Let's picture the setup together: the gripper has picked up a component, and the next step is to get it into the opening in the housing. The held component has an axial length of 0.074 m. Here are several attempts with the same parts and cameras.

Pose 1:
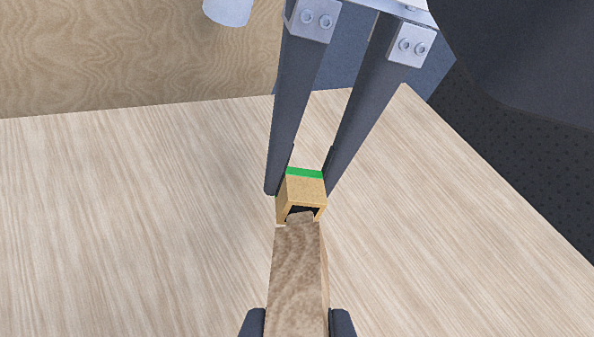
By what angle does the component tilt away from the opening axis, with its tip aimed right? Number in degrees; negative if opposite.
+6
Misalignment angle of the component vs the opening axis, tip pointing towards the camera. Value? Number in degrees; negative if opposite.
-15
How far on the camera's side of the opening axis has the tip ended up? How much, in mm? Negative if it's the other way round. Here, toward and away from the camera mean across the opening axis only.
+2
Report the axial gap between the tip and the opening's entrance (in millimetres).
4 mm

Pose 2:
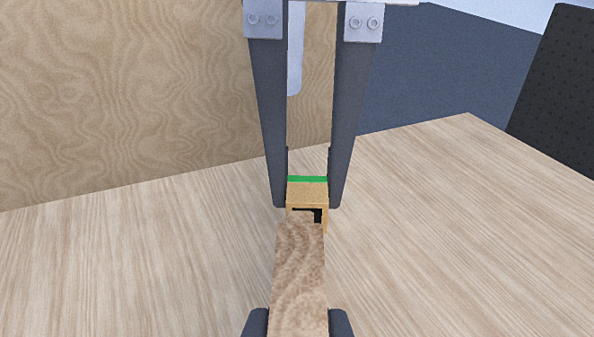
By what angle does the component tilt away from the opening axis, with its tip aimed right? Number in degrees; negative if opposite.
0
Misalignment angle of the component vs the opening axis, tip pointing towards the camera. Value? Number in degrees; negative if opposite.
0
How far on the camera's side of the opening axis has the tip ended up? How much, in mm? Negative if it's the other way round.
+1
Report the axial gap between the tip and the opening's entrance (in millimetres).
0 mm

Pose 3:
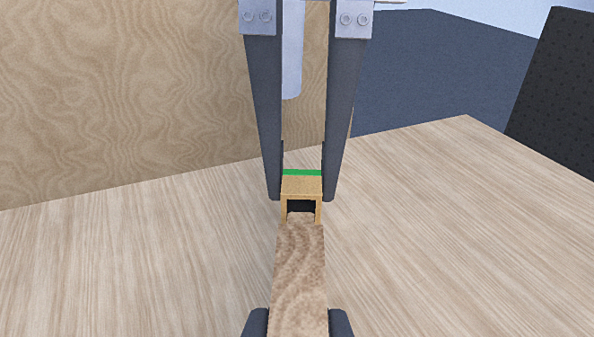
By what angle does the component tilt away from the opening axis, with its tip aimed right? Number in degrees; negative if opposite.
0
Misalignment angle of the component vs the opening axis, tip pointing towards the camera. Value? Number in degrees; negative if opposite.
0
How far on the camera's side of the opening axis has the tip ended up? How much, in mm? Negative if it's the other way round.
0
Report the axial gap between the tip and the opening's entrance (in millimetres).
7 mm

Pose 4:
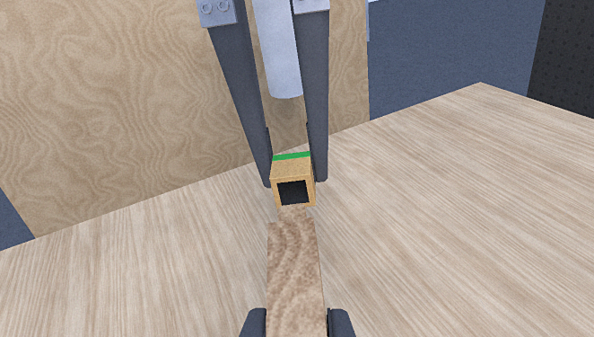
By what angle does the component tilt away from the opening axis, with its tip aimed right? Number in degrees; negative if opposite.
-5
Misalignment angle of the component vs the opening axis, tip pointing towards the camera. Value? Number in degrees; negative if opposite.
+6
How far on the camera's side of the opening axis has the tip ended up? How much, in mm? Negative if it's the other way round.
-2
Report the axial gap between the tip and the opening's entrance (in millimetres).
13 mm

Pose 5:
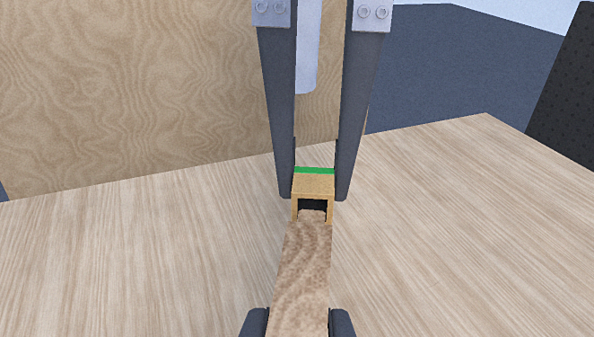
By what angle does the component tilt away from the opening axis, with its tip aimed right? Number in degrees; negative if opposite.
+3
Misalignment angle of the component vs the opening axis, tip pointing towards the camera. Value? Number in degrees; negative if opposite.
+1
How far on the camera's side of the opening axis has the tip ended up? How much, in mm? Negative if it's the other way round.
-3
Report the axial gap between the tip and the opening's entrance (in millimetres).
2 mm

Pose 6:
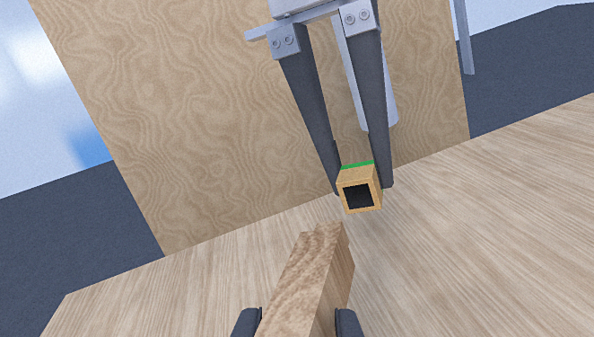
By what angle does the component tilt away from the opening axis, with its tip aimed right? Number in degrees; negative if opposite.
+1
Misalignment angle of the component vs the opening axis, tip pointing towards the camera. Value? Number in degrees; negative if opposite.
+2
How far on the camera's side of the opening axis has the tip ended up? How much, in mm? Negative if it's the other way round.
-4
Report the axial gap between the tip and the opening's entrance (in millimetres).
28 mm

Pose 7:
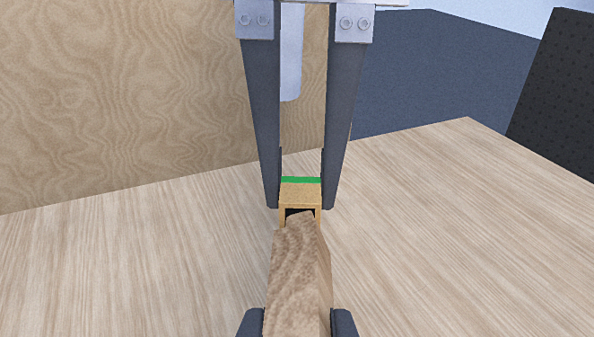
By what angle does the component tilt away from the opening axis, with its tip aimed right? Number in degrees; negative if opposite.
0
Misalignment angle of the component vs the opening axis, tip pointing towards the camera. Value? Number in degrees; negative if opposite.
0
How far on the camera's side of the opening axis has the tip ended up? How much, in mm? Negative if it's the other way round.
0
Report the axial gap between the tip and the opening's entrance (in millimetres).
0 mm
